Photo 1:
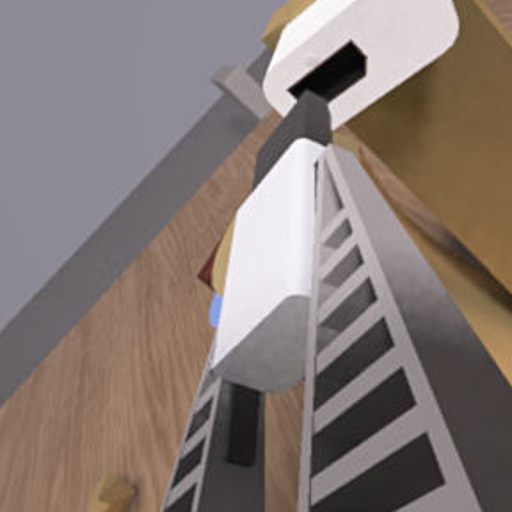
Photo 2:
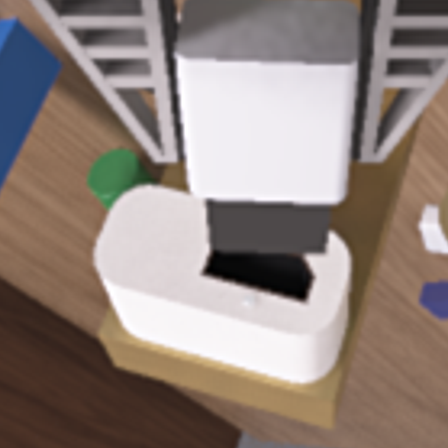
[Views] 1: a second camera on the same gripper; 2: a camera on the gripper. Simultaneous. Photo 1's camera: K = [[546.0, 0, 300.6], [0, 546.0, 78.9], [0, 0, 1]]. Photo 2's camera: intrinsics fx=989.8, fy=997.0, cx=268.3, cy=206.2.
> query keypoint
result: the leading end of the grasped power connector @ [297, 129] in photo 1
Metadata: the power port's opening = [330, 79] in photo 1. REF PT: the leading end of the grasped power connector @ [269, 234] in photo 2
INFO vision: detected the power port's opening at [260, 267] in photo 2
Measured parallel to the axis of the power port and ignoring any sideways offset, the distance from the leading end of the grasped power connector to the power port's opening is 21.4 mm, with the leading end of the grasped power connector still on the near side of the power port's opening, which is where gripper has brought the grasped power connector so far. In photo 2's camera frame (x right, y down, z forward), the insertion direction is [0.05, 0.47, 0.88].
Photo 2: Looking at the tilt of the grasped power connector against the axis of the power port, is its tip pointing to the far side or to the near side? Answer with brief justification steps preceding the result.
Tip at [269, 234]
30 mm back along its center line: [268, 106]
If it were straight, that would be at [257, 131]
The difference has a component of 24.9 px to the far side
At about 6.27 px/mm, that's 24.9 / 6.27 = 4.0 mm
Its tail end leans asin(4.0 / 30) = 8° that way, so its tip points to the near side
=> Near side
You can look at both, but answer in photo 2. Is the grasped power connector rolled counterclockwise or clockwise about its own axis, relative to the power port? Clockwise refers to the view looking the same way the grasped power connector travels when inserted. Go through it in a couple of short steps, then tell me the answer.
Across its tip, its midline runs from [211, 231] to [327, 236]
Matched to the power port, that would run from [214, 219] to [325, 248]
So it's rolled about 15° counterclockwise
=> Counterclockwise
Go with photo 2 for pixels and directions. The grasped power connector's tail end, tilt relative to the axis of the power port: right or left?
Right
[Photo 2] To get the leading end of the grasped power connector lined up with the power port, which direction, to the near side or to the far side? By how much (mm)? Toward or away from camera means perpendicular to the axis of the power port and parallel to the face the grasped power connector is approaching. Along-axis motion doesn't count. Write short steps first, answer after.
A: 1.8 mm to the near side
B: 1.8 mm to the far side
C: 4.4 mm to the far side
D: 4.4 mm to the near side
Photo 2: tip at [269, 234], power port at [260, 267]
Photo 1: tip at [297, 129], power port at [330, 79]
Let g be the gap along the axis, d the offset away from photo 2's camera, and s the offset to the right in photo 2
s ≈ 2.2 mm
In photo 2 it looks 5.1 mm out along the axis: 0.42 g + 0.91 d - 0.01 s = 5.1
In photo 1 it looks -4.8 mm across the axis (right is positive): 0.96 d - 0.27 s = -4.8
Solving: g = 21.7 mm, d = -4.4 mm
=> C
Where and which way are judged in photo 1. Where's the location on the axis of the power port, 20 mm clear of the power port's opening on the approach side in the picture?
[322, 126]
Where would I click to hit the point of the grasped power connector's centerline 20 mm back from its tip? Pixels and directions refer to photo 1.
[293, 207]
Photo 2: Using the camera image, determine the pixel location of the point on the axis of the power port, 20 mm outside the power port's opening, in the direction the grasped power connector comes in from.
[253, 215]
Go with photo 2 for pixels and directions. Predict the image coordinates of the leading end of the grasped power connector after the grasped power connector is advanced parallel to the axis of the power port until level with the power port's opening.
[275, 288]
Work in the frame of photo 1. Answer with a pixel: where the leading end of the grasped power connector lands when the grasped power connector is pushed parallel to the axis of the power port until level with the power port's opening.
[309, 78]
